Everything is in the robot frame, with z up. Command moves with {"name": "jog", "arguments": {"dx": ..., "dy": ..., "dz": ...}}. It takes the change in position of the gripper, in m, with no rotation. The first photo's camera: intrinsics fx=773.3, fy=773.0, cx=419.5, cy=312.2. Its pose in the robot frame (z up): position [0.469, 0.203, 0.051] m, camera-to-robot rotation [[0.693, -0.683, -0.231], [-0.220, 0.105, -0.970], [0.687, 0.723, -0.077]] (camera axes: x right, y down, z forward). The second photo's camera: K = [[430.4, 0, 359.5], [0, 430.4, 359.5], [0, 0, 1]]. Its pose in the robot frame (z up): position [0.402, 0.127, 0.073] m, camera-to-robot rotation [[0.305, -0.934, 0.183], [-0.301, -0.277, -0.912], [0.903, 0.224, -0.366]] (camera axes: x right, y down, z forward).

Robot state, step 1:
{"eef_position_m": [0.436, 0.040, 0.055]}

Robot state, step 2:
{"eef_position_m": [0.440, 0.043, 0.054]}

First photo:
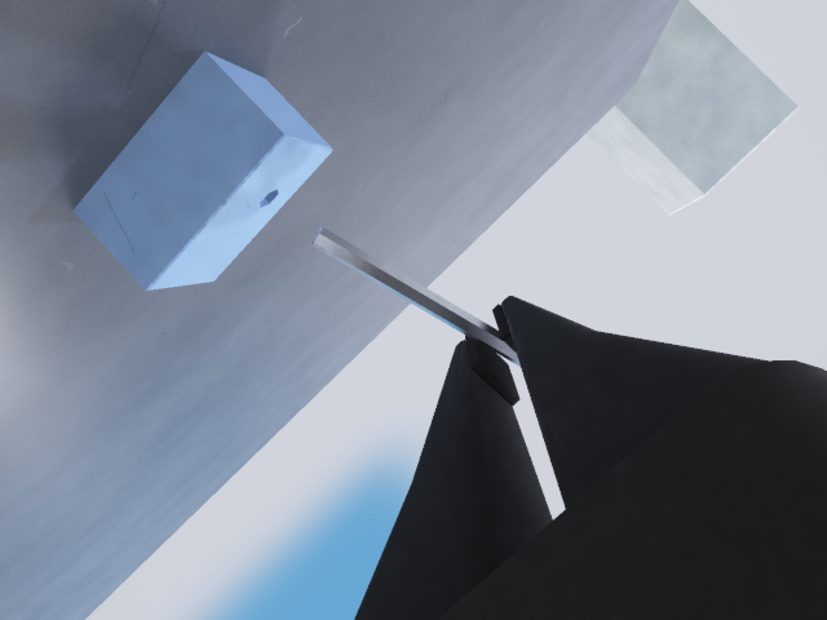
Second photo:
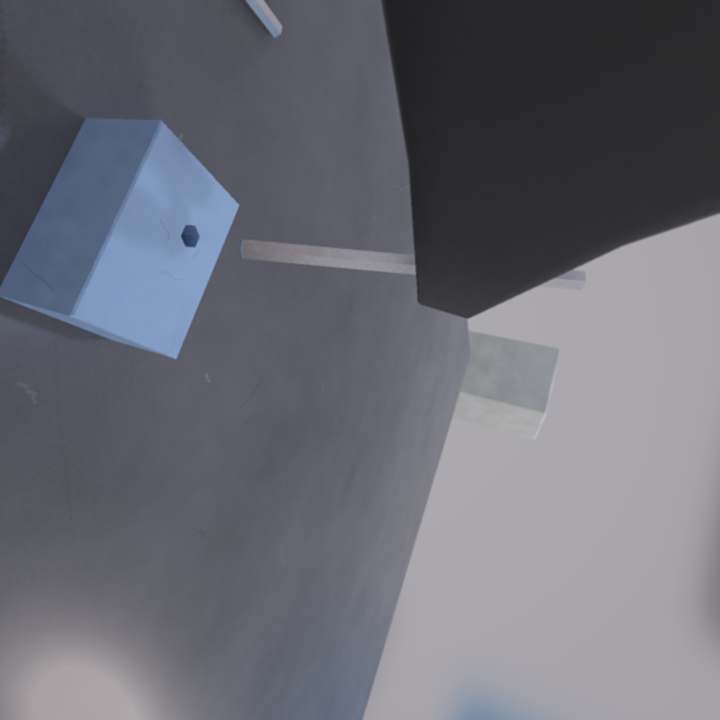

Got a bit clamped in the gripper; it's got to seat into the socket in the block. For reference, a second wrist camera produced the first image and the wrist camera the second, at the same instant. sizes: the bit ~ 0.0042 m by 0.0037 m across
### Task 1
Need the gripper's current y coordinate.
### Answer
0.043 m
